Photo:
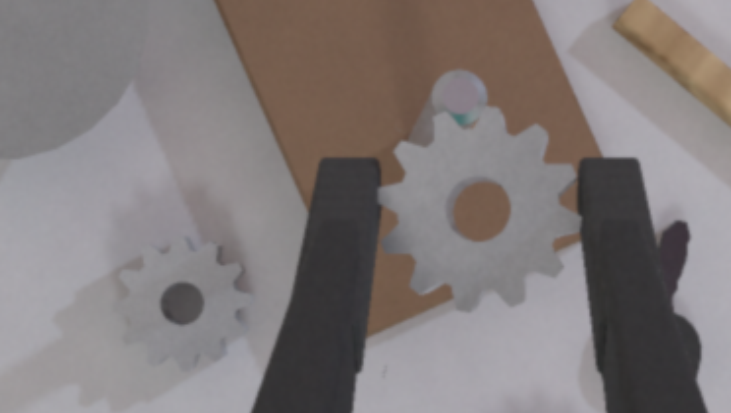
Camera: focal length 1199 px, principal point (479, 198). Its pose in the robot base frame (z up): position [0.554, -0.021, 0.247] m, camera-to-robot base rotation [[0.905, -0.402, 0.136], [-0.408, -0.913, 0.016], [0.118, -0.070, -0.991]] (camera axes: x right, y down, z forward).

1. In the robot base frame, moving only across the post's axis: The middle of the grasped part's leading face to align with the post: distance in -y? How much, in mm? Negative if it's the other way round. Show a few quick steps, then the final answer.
Move right ≈ -2.3 mm, along [0.91, -0.41, 0.00]
Move down in the image ≈ -17.0 mm, along [-0.41, -0.91, 0.00]
y: -2.3 × -0.41 + -17.0 × -0.91 = 16.4 mm
Answer: -16.4
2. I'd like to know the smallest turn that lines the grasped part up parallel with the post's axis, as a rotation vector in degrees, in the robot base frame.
[3, 11, 0]
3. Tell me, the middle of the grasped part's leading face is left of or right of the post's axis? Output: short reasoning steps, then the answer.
Bottom at (483, 212), post at (460, 95)
Gap along the axis ≈ 8.7 mm
Pushed straight on, it lands at (476, 215)
Its miss has a component of 15.9 px right
Scale that way ≈ 7.05 px/mm
Offset = 15.9 / 7.05 = 2.3 mm
Answer: Right
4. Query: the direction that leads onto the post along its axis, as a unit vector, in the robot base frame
[0.00, 0.00, -1.00]
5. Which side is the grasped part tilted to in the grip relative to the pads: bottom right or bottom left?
Right
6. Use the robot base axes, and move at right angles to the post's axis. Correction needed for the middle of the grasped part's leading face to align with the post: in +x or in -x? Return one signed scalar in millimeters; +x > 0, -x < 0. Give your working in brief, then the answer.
Move right ≈ -2.3 mm, along [0.91, -0.41, 0.00]
Move down in the image ≈ -17.0 mm, along [-0.41, -0.91, 0.00]
x: -2.3 × 0.91 + -17.0 × -0.41 = 4.9 mm
Answer: 4.9
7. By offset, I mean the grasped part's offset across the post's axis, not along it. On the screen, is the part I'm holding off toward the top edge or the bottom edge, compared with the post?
bottom
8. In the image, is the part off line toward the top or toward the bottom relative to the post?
Toward the bottom
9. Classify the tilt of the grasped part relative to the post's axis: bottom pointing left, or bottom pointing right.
Right
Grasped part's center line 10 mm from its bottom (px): (478, 209)
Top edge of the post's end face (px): (460, 78)
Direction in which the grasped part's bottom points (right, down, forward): [0.08, 0.05, 1.00]
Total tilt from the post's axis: 11°
